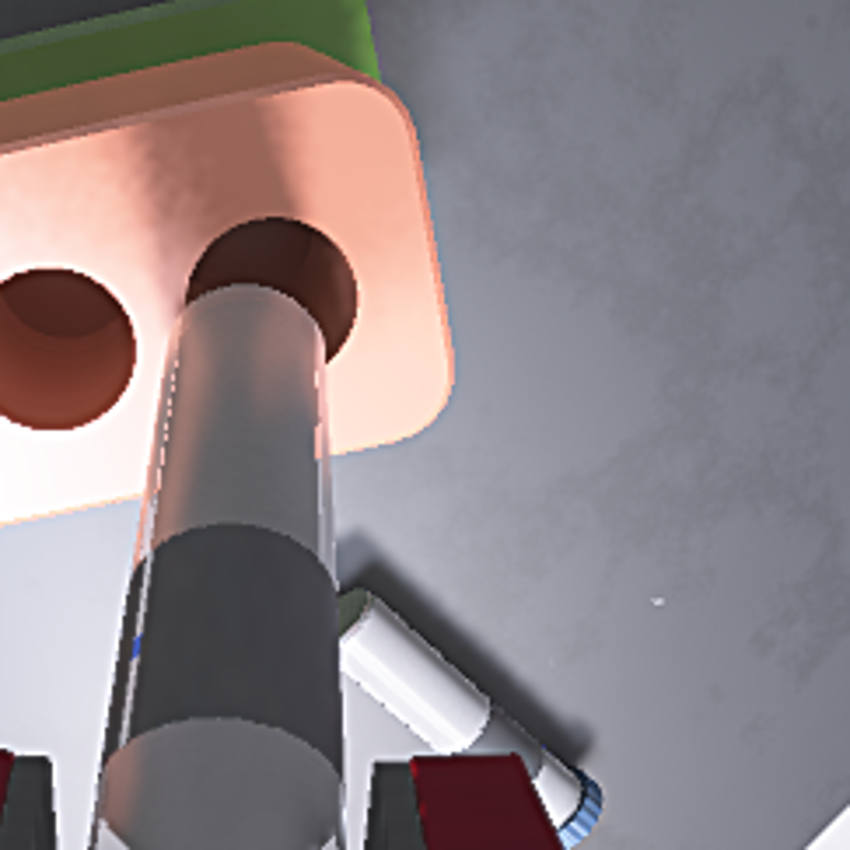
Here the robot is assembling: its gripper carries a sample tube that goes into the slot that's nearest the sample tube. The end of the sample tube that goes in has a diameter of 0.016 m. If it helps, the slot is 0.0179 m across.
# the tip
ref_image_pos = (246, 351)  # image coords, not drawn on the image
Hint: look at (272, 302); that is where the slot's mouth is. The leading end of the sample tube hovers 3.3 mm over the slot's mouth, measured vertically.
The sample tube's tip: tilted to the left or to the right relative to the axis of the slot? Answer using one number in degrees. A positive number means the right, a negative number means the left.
9.9
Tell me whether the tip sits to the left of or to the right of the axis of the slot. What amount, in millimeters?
4.2 mm left
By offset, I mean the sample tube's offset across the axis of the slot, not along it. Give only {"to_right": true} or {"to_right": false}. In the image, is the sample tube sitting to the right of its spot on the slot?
{"to_right": false}
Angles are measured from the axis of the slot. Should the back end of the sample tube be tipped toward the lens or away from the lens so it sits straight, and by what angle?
Toward the lens, 10.0°
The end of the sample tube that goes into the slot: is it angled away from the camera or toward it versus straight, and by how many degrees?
Toward the camera, 10.0°
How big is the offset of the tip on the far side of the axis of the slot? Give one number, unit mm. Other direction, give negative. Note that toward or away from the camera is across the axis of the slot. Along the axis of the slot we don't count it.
2.9
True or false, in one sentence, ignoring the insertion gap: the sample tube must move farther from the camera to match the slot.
False, it must not move farther from the camera.
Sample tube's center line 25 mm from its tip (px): (238, 496)
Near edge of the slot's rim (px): (244, 222)
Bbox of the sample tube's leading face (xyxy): [175, 287, 317, 411]
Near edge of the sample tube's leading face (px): (222, 291)
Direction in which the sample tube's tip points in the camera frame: [0.06, -0.48, 0.88]
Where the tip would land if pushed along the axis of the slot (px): (243, 341)
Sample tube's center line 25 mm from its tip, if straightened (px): (271, 438)
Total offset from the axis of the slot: 5.1 mm
